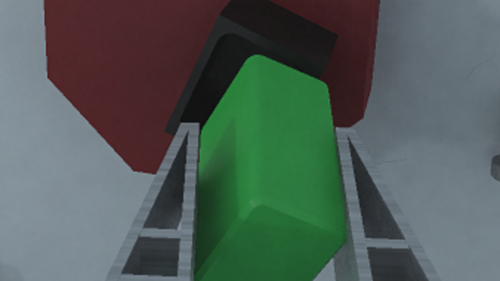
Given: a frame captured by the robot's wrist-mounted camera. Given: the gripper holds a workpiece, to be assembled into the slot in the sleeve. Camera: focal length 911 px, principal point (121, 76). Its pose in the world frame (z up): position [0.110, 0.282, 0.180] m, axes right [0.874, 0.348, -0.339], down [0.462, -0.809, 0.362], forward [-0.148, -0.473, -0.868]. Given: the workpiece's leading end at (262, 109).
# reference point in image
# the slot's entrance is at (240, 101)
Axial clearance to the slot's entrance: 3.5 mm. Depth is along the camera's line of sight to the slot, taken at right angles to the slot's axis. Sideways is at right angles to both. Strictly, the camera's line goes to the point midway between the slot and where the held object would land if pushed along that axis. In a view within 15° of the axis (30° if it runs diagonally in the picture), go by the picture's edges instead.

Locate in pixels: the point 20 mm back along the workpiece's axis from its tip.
(265, 174)
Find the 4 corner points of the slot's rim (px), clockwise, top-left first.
(223, 27), (311, 72), (256, 171), (175, 128)
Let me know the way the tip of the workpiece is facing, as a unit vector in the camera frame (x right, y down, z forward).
[0.10, -0.57, 0.81]
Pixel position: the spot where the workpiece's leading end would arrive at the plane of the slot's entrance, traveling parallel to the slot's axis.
(266, 103)
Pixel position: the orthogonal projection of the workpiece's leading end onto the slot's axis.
(236, 107)
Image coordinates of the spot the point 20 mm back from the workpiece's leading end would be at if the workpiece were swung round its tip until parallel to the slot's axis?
(240, 152)
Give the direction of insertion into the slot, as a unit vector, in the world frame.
[0.00, 0.00, -1.00]
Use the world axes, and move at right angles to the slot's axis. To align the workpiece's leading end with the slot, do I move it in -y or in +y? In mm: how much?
2.3 mm -y
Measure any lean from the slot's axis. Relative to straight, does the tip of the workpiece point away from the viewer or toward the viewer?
toward
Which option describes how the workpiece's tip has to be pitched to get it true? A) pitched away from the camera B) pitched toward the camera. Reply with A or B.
A
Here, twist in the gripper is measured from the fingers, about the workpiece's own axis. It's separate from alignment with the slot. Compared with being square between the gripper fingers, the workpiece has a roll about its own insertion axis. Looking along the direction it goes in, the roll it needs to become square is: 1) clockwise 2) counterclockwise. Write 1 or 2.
2
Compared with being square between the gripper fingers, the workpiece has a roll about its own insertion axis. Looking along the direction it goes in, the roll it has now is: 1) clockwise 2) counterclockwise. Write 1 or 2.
1
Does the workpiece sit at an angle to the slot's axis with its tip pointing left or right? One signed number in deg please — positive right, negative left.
-17
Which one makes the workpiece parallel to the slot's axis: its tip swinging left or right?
Right
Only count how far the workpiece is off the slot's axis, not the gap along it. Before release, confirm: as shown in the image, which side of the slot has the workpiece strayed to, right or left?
Right
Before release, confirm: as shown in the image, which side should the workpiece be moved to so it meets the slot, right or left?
Left
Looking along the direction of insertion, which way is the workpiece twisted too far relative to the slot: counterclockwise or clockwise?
clockwise
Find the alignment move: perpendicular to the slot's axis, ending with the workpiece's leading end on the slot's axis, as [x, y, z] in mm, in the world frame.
[-4.8, -2.3, 0.0]
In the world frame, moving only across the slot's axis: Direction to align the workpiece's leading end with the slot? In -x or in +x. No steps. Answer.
-x
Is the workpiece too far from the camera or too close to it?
Too close to the camera, by 2.4 mm.
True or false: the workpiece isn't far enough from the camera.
True
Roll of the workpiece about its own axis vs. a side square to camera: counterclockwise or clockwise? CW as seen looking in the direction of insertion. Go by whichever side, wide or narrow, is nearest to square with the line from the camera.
Clockwise
